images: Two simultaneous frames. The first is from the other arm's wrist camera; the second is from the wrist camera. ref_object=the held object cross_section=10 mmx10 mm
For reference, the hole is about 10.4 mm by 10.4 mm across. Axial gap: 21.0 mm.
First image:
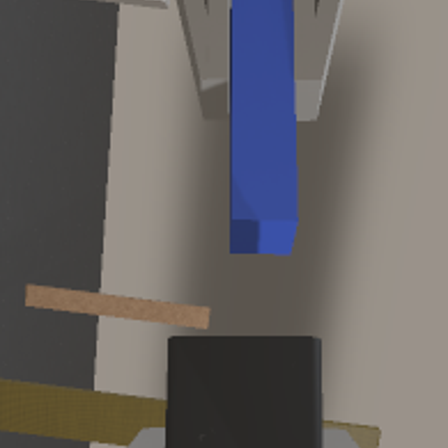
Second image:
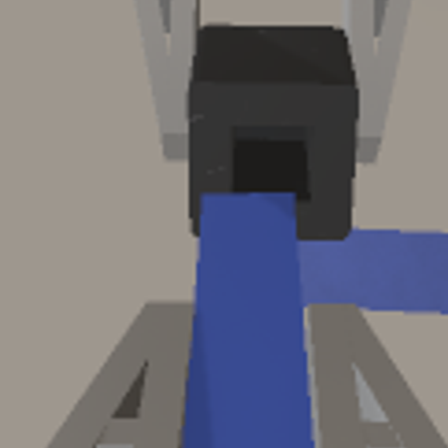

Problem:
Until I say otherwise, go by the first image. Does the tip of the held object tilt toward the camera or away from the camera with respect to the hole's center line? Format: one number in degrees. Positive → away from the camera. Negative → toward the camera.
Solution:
0.0
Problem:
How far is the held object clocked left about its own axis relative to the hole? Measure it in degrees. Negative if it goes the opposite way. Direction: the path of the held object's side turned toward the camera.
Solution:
-2.9
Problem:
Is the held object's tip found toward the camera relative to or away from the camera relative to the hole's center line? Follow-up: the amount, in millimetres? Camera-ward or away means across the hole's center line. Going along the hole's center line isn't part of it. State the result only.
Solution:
toward, 0.2 mm
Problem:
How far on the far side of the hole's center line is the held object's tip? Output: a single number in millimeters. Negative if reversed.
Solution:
-0.2
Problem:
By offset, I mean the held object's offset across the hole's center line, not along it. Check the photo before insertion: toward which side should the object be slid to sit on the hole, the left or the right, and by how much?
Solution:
The left, 2.7 mm
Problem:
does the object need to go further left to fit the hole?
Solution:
yes
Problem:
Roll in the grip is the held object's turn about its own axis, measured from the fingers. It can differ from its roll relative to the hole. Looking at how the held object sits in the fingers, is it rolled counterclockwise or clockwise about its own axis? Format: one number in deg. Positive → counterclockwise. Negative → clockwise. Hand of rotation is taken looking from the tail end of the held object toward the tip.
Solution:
2.9
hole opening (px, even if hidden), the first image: [244, 363]
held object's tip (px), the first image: [262, 237]
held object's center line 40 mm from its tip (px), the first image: [260, 24]
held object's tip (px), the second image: [249, 234]
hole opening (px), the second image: [272, 164]
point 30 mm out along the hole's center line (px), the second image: [274, 274]
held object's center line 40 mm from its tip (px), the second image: [250, 446]
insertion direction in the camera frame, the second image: [-0.01, -0.54, 0.84]
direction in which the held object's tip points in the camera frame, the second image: [-0.02, -0.54, 0.84]
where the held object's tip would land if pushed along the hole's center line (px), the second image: [250, 162]
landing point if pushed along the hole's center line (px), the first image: [262, 363]
